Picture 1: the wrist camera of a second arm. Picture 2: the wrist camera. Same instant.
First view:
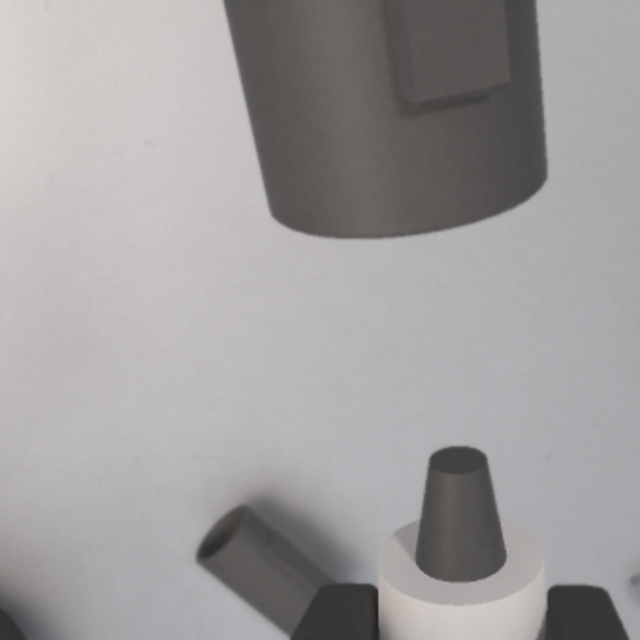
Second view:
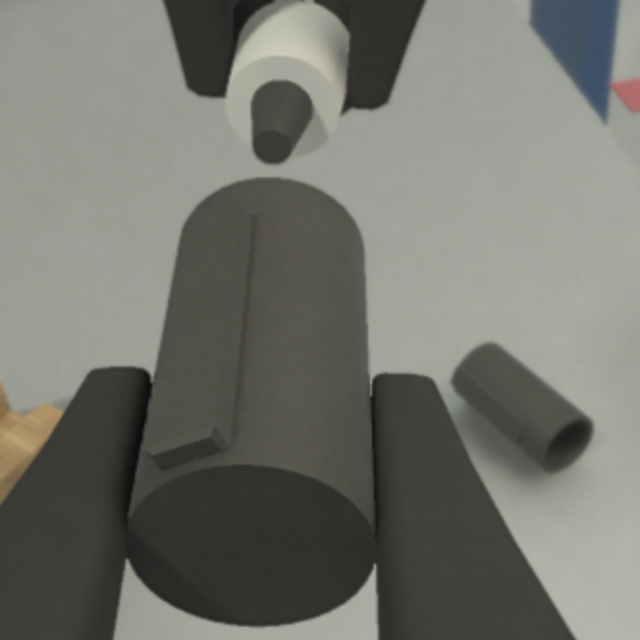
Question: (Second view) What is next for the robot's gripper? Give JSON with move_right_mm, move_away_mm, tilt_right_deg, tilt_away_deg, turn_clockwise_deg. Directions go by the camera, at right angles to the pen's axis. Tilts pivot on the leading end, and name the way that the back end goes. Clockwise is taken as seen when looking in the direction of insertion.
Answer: {"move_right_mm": -2.8, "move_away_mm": 0.7, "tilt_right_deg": -5, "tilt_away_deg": 2, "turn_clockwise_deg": 0}
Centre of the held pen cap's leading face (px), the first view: [409, 191]
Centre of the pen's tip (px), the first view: [458, 459]
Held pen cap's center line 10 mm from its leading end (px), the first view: [386, 34]
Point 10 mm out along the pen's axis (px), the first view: [454, 344]
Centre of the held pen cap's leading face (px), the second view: [271, 256]
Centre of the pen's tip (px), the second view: [271, 147]
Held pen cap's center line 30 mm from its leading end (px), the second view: [256, 465]
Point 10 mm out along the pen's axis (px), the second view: [259, 194]
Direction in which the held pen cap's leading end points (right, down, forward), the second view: [0.04, -0.65, 0.76]
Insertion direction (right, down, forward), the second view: [0.13, -0.66, 0.74]
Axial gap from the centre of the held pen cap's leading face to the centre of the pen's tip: 21.4 mm
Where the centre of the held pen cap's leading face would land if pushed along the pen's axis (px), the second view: [295, 148]
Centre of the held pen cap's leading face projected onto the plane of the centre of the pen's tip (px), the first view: [422, 460]
